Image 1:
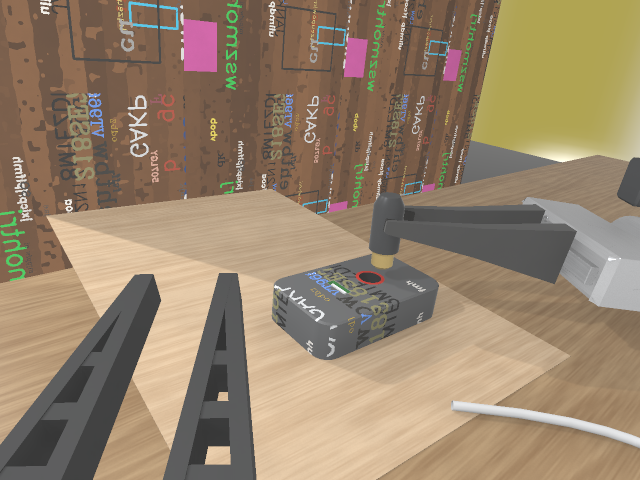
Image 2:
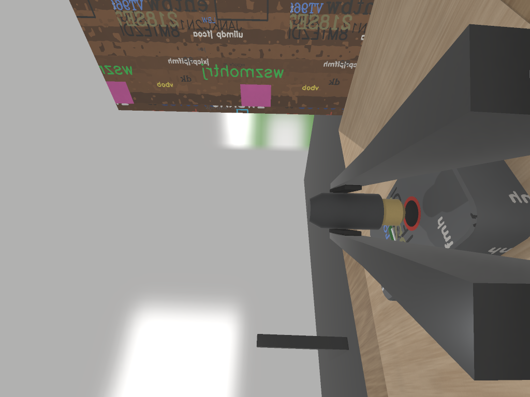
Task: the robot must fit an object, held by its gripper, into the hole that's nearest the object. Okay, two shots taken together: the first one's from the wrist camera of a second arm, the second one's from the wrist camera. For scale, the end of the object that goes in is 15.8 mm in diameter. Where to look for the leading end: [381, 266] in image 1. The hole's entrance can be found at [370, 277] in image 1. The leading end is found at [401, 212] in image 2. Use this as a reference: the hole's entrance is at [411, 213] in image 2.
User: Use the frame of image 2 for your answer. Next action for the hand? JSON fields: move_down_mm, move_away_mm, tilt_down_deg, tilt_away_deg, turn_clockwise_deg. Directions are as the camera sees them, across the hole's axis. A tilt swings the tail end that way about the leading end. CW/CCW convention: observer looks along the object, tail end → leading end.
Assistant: {"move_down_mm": 0.4, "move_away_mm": 7.1, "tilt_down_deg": 0, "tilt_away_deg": -2, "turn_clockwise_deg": 0}
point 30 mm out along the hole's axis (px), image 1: [375, 240]
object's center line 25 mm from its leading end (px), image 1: [385, 234]
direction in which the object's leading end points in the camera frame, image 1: [-0.07, 0.92, 0.40]
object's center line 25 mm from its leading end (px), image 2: [358, 211]
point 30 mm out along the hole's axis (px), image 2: [362, 212]
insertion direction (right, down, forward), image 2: [1.00, 0.03, -0.02]
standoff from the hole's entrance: 9.6 mm
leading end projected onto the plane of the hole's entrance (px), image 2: [417, 213]
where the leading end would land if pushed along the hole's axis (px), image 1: [379, 277]

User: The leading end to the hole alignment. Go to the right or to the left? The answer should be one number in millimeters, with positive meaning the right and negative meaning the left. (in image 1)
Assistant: -6.8

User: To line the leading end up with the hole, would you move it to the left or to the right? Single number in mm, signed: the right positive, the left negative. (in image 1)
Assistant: -6.8
